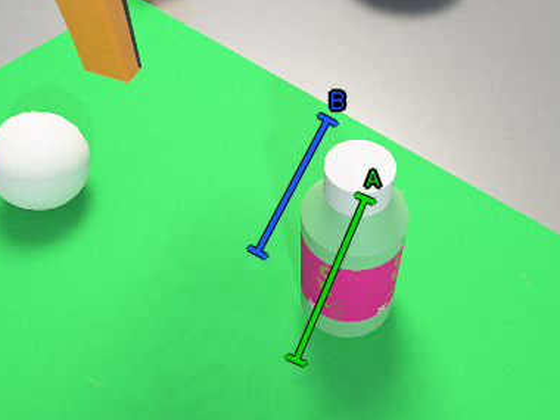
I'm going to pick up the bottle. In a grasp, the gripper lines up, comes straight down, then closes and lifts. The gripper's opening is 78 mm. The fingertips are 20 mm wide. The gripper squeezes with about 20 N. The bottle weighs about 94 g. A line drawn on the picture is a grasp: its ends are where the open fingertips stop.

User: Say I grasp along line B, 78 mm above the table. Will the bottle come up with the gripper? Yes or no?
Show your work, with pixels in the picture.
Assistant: Open fingertips: [257, 252] and [327, 119]
Way in: clear.
Between the pads: nothing. They close 1 mm to the side of it.
Answer: No
